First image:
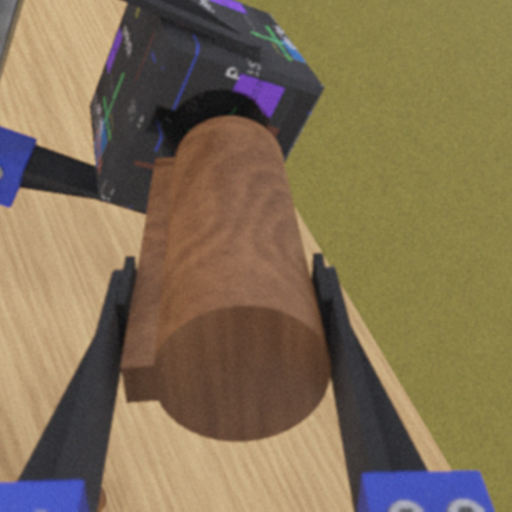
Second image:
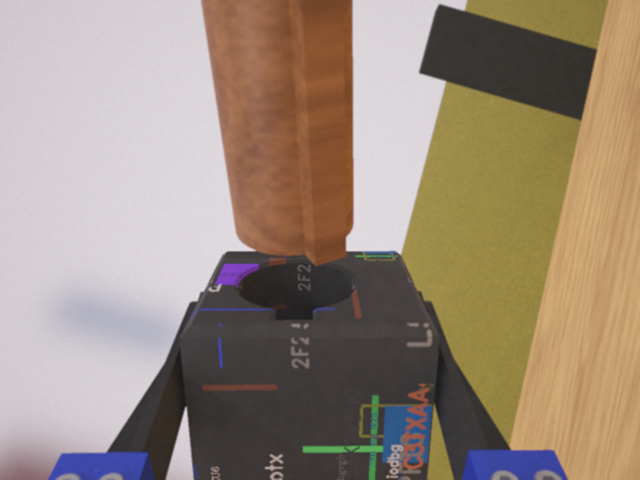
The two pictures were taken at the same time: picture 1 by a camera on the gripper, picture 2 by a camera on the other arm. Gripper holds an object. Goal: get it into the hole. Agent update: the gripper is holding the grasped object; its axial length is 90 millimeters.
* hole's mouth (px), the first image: [217, 138]
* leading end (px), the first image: [229, 167]
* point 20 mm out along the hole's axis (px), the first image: [230, 171]
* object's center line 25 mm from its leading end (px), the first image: [231, 207]
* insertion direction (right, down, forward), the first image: [-0.24, -0.54, 0.81]
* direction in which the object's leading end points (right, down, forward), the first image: [-0.05, -0.44, 0.90]
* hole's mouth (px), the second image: [296, 281]
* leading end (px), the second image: [294, 222]
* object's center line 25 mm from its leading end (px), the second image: [288, 137]
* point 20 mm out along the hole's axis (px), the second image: [295, 215]
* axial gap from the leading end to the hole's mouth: 18 mm
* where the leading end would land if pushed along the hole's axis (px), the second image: [295, 281]
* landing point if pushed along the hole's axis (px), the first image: [217, 137]
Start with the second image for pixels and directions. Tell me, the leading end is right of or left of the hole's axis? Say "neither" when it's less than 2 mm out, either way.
neither
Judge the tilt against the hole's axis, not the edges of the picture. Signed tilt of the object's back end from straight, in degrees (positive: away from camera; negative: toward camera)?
-13°
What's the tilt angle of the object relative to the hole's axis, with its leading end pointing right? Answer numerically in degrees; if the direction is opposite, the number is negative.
3
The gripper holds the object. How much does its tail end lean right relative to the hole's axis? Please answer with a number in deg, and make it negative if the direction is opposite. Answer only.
-3
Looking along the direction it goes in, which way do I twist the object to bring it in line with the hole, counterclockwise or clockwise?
Twist it 26° clockwise.
